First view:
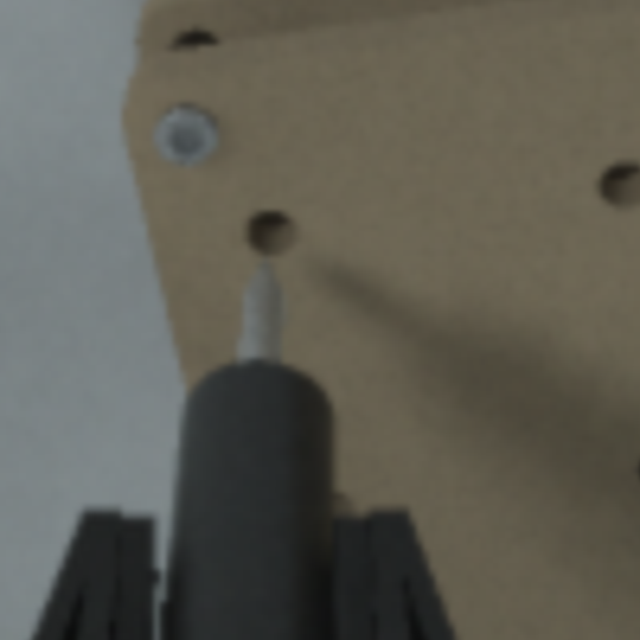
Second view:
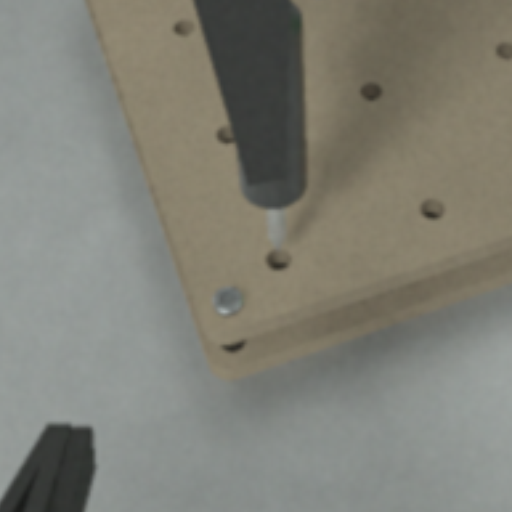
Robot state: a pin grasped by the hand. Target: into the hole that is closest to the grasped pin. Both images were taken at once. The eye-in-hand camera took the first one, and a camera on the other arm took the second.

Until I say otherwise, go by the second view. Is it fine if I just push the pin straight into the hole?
Yes. It's lined up and straight, so slide it straight in.

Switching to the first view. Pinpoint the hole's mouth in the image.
[271, 233]

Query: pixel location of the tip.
[265, 260]

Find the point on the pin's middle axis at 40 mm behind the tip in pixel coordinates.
[248, 601]

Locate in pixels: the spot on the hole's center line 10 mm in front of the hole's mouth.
[268, 301]

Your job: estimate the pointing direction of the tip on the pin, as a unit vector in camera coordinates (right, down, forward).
[0.03, -0.39, 0.92]

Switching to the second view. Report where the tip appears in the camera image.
[278, 249]

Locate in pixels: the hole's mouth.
[278, 259]

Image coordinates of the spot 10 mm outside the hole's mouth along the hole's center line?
[276, 229]

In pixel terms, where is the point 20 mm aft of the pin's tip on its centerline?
[274, 185]

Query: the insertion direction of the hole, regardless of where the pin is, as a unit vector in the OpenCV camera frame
[0.00, 0.69, 0.72]

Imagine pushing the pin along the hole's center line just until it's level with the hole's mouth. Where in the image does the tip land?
[279, 261]

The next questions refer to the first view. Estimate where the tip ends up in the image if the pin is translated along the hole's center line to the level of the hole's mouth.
[267, 233]

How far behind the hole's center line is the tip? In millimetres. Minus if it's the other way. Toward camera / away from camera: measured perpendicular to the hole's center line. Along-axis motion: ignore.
0
